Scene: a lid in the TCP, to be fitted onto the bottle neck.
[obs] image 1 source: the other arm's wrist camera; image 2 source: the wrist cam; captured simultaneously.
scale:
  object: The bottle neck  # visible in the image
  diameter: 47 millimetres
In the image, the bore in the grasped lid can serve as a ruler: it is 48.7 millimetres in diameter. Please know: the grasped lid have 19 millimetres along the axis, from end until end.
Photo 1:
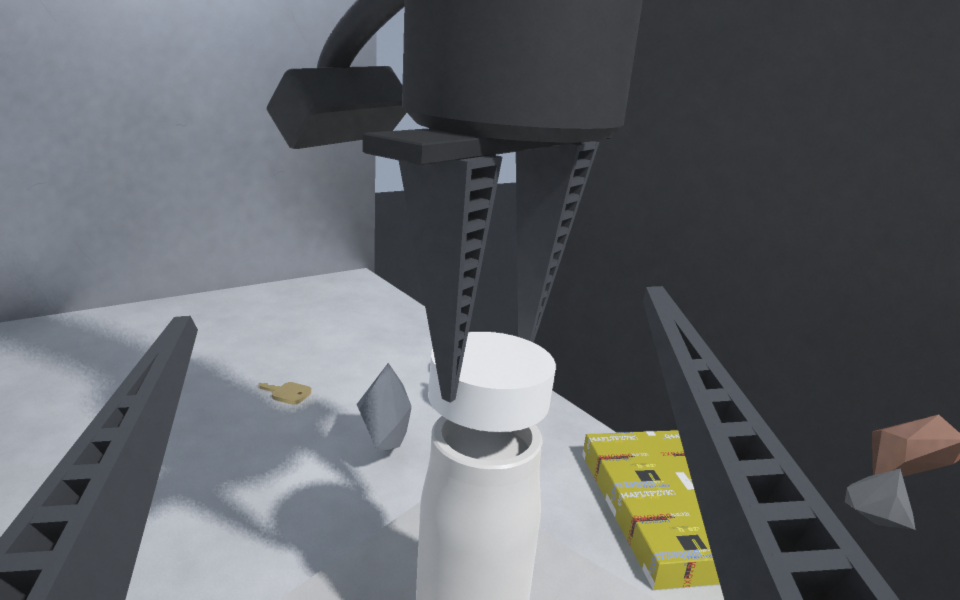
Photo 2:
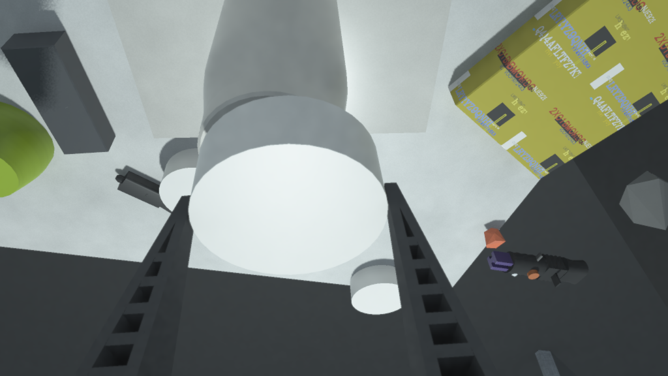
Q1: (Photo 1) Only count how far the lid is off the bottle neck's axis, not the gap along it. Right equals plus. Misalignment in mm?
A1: -1 mm

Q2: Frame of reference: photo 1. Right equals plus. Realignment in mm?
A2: 1 mm

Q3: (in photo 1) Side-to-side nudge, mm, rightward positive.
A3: 1 mm

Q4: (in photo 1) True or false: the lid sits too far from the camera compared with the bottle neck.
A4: True

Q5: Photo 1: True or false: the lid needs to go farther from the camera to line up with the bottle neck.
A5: False

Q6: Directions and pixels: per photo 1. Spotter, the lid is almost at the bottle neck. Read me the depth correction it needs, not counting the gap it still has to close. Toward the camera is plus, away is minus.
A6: +8 mm
